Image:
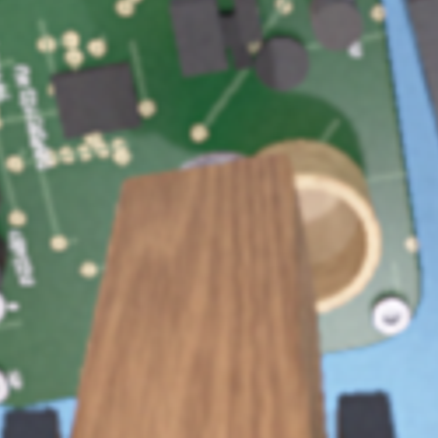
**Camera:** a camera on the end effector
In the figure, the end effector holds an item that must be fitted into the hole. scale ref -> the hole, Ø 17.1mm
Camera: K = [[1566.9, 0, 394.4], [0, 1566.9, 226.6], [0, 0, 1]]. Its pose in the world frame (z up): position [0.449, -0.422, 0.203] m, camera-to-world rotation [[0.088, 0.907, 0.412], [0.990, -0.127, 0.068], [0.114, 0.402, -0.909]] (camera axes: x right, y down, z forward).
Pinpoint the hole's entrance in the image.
[305, 247]

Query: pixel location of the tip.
[222, 207]

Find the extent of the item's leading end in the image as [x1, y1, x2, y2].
[166, 154, 278, 259]

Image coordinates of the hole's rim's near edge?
[300, 188]

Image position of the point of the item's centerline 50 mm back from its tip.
[214, 390]

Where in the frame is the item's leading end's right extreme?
[278, 203]

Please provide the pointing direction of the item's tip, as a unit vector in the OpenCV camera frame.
[-0.08, -0.38, 0.92]

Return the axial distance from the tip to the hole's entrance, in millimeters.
2.4 mm

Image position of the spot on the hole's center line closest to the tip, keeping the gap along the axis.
[306, 254]

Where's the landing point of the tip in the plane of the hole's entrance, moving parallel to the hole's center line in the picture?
[222, 200]

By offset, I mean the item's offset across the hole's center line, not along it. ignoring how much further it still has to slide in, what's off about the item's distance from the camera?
it's too close

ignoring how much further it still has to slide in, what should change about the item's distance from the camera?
make it farther

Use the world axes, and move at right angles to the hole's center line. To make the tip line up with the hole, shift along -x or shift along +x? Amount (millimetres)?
+x, 8.2 mm

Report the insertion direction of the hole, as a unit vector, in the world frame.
[0.00, 0.00, -1.00]

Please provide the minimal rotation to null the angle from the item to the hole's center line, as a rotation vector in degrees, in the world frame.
[-2, 2, 0]

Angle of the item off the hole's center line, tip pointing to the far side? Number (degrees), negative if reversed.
2

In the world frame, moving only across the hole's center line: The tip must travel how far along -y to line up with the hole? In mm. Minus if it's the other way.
-10.0

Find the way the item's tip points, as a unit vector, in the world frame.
[0.03, 0.03, -1.00]

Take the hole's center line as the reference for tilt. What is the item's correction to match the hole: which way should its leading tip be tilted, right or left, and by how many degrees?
Left, 2 degrees
